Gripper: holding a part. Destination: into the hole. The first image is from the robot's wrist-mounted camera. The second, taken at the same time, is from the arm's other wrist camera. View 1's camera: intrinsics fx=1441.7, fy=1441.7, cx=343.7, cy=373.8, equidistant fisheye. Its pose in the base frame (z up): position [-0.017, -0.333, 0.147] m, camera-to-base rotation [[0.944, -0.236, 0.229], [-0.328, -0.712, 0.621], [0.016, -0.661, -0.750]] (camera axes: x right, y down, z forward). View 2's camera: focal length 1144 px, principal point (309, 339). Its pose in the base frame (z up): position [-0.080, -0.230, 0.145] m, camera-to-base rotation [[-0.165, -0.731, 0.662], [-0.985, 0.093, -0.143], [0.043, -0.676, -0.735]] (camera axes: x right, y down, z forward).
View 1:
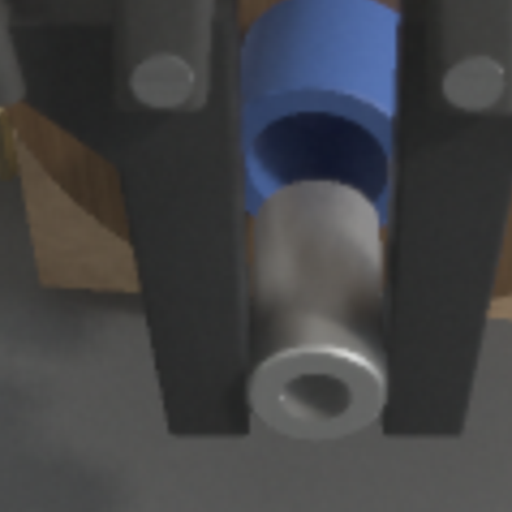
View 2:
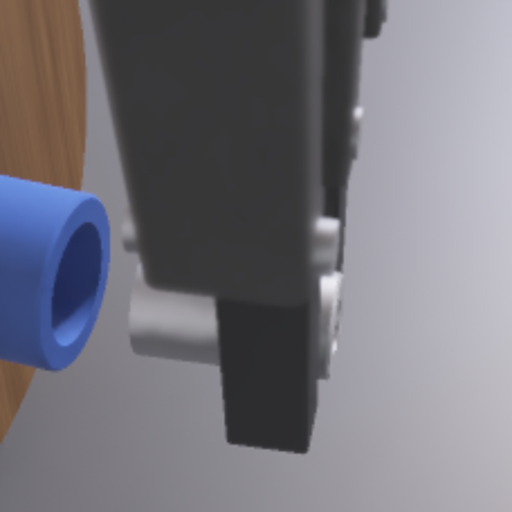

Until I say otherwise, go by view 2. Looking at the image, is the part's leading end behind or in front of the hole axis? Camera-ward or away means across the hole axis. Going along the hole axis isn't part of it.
Behind
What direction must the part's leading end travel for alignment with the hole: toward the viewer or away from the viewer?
Toward
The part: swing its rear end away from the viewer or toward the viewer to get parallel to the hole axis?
Toward
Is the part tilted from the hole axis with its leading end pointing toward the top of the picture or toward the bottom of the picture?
Down
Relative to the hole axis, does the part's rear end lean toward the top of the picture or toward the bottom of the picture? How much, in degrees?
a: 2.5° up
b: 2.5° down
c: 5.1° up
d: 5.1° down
c
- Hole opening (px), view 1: (318, 167)
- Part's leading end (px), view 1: (316, 228)
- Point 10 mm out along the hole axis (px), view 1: (308, 231)
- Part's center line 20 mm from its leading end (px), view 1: (316, 371)
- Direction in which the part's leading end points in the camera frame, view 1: [-0.01, -0.73, 0.68]
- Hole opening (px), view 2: (77, 284)
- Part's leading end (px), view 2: (144, 302)
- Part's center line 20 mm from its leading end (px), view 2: (309, 323)
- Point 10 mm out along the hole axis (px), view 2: (157, 301)
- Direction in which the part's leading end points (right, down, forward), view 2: [-0.99, -0.13, 0.10]
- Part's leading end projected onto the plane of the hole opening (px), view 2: (80, 288)
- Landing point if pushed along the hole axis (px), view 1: (324, 177)
